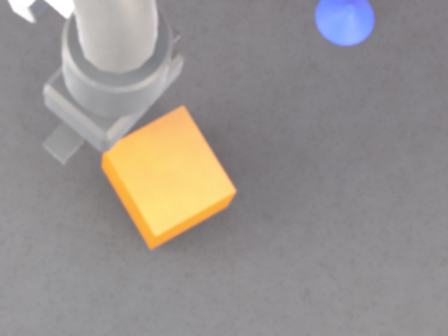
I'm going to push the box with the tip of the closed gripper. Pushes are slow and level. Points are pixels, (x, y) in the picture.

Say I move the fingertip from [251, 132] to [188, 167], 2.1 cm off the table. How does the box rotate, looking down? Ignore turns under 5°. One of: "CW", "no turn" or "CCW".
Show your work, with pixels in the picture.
In the picture, it goes mostly left.
The center of mass is at [166, 178].
The push's line passes through the center of mass.
Pushing left, through the center of mass, slides it with almost no turn.
Answer: no turn
